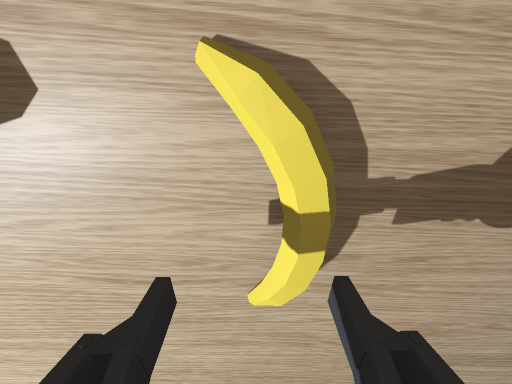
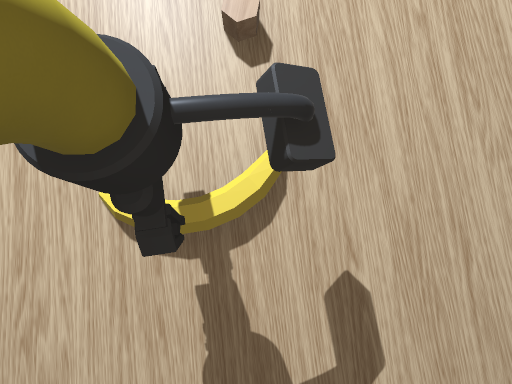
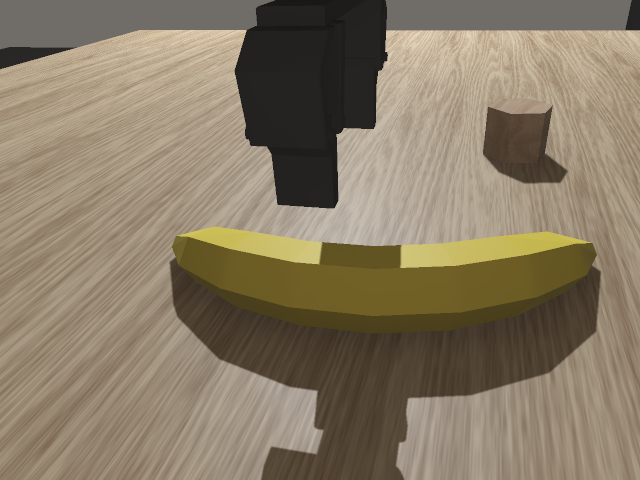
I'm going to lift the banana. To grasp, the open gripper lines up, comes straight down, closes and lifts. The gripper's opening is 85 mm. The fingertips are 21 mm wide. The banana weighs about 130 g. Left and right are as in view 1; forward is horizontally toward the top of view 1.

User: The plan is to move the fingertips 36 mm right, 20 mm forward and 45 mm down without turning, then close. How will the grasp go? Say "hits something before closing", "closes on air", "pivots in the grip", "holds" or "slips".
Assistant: holds

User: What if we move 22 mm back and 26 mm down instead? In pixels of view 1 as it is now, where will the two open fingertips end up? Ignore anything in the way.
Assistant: (192, 277) and (313, 277)

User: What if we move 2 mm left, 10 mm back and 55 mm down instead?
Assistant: (196, 237) and (302, 237)

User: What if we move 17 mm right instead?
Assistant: (204, 290) and (360, 289)

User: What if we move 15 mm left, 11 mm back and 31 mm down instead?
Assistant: (170, 261) and (292, 261)

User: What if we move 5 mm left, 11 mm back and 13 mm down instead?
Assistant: (176, 283) and (312, 282)

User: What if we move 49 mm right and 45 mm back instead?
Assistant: (263, 335) and (394, 334)

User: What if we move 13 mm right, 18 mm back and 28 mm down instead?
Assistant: (211, 271) and (331, 270)

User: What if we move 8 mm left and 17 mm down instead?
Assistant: (169, 266) and (308, 265)
